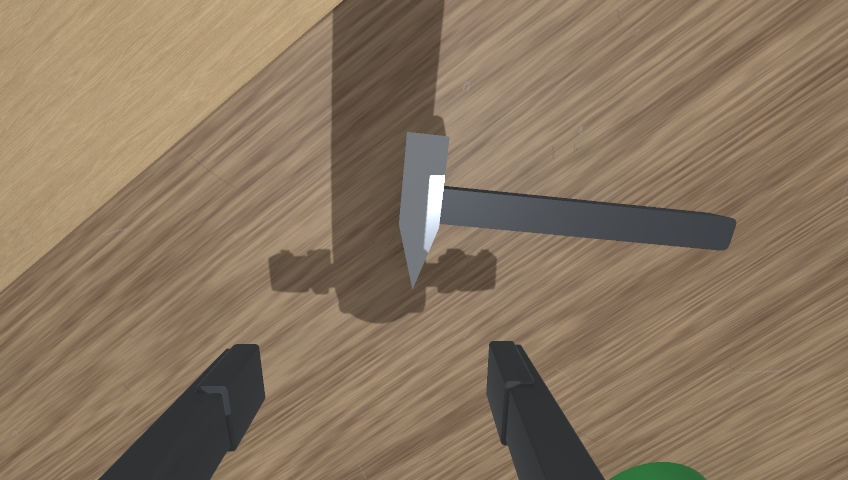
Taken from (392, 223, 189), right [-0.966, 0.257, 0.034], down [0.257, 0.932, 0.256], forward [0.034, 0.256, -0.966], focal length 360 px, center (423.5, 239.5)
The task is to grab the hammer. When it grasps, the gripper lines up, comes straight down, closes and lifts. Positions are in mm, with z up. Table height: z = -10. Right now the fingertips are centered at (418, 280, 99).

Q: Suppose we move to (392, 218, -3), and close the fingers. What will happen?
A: It's held firmly, and lifts cleanly.

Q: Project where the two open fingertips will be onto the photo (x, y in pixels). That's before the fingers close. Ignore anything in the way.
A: (347, 132) and (471, 133)
